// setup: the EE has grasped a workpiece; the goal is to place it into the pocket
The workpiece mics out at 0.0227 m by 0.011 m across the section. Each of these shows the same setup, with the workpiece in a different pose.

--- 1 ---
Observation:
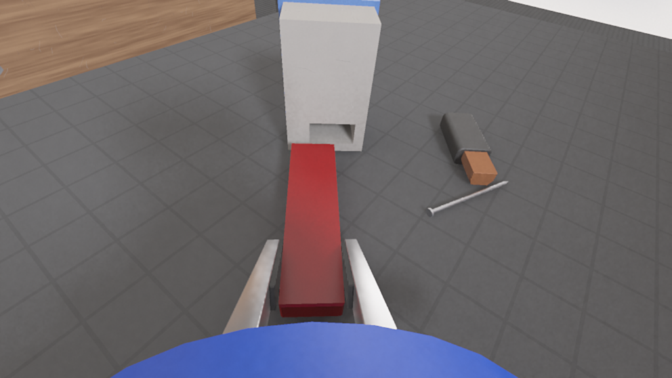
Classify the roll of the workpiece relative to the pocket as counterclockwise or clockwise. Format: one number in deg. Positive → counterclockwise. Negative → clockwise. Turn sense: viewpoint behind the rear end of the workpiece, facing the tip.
0

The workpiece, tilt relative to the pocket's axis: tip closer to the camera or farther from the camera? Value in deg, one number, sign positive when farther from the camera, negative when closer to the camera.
-1

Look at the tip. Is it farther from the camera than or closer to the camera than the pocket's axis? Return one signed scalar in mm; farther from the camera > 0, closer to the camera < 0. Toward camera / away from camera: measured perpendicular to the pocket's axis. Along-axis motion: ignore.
4.9

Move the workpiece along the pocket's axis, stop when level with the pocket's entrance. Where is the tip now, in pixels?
(313, 141)

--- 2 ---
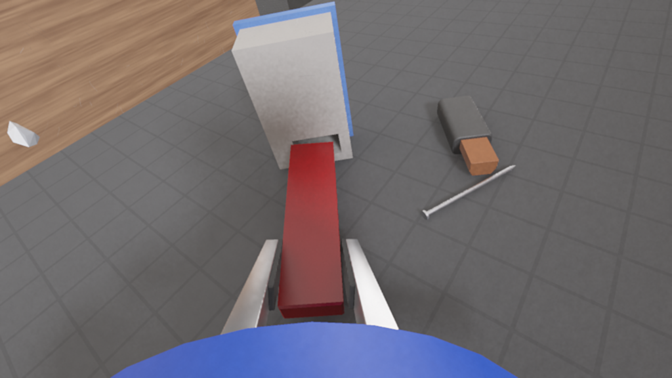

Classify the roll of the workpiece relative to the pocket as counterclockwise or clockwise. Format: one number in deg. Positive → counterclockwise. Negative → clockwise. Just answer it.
-5

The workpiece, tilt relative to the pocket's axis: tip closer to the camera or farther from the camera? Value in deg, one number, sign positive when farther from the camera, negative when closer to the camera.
0

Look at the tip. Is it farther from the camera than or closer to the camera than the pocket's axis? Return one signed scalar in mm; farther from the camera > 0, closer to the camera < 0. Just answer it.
1.3

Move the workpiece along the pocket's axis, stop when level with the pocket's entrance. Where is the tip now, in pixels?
(313, 148)

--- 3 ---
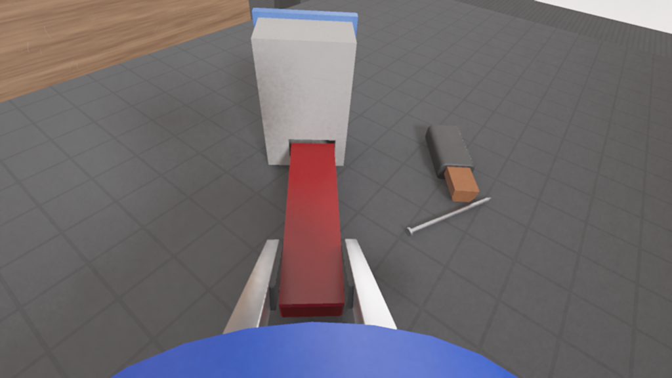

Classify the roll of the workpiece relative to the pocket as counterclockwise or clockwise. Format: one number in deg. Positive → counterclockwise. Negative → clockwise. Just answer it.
0

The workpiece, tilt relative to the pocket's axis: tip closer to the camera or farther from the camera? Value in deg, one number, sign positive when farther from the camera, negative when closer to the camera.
0

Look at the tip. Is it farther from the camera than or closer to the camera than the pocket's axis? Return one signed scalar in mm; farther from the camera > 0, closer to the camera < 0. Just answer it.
0.6

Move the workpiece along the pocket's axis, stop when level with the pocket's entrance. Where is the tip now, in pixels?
(312, 150)
